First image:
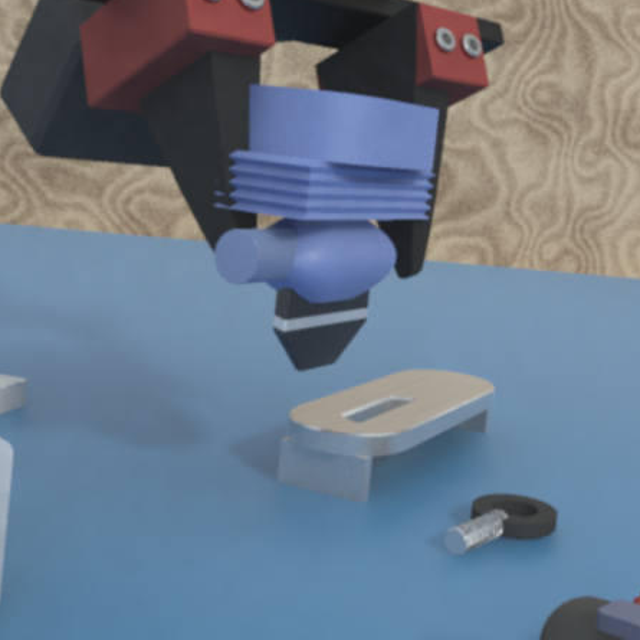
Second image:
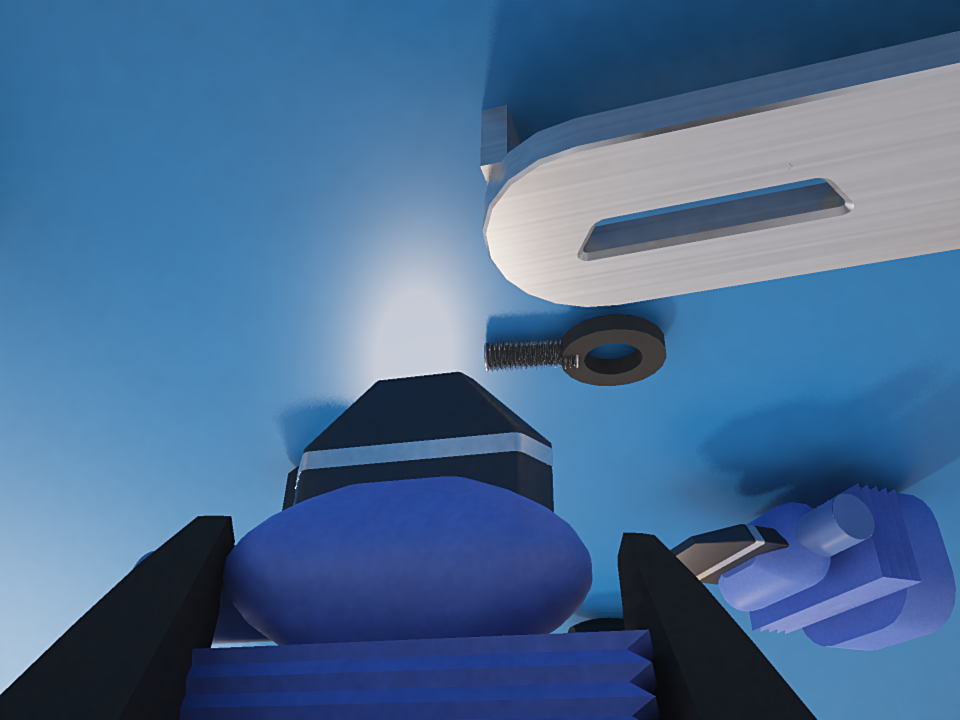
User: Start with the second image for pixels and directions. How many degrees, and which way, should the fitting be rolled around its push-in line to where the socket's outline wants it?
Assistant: 4° counterclockwise.

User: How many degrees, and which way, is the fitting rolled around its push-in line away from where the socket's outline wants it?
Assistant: 4° clockwise.

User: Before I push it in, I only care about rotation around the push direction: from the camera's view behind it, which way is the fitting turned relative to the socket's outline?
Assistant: Clockwise

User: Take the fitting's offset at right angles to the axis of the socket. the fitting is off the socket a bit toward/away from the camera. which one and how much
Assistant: away, 7.1 mm

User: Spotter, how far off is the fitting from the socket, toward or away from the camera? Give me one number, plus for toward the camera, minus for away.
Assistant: -7.1 mm

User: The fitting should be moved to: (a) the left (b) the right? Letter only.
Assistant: b

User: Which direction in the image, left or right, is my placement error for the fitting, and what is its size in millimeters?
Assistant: Left, 31.9 mm

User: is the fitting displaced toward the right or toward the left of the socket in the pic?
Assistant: toward the left
